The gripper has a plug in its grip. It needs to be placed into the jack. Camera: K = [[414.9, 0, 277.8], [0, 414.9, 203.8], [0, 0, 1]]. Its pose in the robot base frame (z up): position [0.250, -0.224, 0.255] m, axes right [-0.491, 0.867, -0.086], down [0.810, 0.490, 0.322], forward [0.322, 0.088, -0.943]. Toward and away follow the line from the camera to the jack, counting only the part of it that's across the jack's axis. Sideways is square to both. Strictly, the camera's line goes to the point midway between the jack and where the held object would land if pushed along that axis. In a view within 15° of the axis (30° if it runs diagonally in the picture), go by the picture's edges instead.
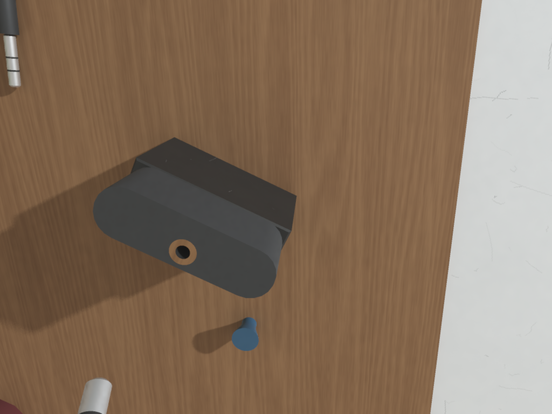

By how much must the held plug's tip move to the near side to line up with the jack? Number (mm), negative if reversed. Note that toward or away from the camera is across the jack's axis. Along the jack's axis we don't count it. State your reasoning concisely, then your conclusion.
Tip at (99, 382), jack at (182, 252)
Gap along the axis ≈ 79.3 mm
Pushed straight in, it lands at (189, 249)
Its miss has a component of 6.0 px to the near side
Scale that way ≈ 2.03 px/mm
Offset = 6.0 / 2.03 = 3.0 mm
Final answer: -3.0
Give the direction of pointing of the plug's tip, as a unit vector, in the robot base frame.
[-0.17, -0.32, -0.93]
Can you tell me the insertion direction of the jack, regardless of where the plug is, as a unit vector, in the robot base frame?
[0.00, 0.00, -1.00]
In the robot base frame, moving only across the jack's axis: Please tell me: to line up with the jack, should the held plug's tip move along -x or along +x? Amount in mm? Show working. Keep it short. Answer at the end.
Move right ≈ -1.7 mm, along [0.09, 1.00, 0.00]
Move to the far side ≈ 3.0 mm, along [1.00, -0.09, 0.00]
x: -1.7 × 0.09 + 3.0 × 1.0 = 2.8 mm
Final answer: +x, 2.8 mm
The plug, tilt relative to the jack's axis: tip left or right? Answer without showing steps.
Left
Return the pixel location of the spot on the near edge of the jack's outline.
(186, 246)
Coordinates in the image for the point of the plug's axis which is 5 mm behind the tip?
(94, 401)
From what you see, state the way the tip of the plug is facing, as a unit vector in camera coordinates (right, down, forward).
[-0.12, -0.59, 0.80]
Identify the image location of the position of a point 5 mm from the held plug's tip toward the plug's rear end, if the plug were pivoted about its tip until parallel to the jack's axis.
(89, 397)
